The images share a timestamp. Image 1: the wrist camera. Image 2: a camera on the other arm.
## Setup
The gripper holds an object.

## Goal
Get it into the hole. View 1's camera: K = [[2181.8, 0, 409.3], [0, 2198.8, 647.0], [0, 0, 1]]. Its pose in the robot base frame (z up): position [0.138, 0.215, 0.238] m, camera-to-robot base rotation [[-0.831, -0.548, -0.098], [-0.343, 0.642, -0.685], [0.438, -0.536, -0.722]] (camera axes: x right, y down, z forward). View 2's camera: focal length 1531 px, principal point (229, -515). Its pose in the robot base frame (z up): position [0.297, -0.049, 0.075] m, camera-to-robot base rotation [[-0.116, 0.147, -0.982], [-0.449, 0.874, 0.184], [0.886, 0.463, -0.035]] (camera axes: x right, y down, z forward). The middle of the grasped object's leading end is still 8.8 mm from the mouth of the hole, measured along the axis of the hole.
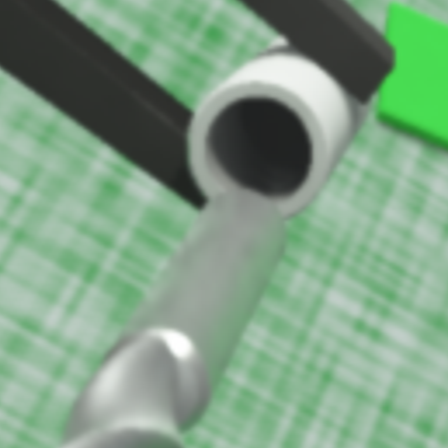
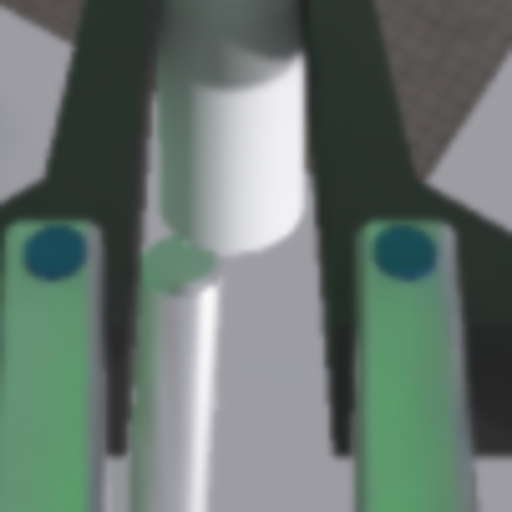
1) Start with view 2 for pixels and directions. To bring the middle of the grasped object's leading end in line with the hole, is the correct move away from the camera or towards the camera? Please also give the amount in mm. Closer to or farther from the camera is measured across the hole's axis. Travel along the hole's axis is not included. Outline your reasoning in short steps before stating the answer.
Leading end at (181, 258), hole at (230, 206)
Gap along the axis ≈ 8.8 mm
Pushed straight in, it lands at (181, 183)
Its miss has a component of 23.9 px away from the camera
Scale that way ≈ 6.39 px/mm
Offset = 23.9 / 6.39 = 3.7 mm
So: towards, 3.7 mm
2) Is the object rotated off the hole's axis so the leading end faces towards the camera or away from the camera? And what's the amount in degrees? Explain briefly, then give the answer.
Leading end at (181, 258)
30 mm back along its center line: (168, 496)
If it were straight, that would be at (183, 505)
The difference has a component of 8.5 px away from the camera
At about 7.81 px/mm, that's 8.5 / 7.81 = 1.1 mm
Its back end leans asin(1.1 / 30) = 2° that way, so its leading end points towards the camera
So: towards, 2°
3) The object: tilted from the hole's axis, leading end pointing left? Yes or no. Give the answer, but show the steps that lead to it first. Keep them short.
Leading end at (181, 258)
30 mm back along its center line: (168, 496)
If it were straight, that would be at (183, 505)
The difference has a component of 15.0 px left
At about 9.21 px/mm, that's 15.0 / 9.21 = 1.6 mm
Its back end leans asin(1.6 / 30) = 3° that way, so its leading end points right
So: no
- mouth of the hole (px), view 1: (258, 152)
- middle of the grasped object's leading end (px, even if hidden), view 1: (243, 232)
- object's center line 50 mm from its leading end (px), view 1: (145, 401)
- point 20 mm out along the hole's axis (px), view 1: (228, 186)
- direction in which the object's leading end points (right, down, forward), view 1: [0.08, -0.42, 0.90]
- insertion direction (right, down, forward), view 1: [0.07, -0.36, 0.93]
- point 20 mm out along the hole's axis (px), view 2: (229, 379)
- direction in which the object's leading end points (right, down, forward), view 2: [0.05, -0.97, -0.23]
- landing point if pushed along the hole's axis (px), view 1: (255, 215)
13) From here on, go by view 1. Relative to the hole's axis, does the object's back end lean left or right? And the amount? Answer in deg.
0°
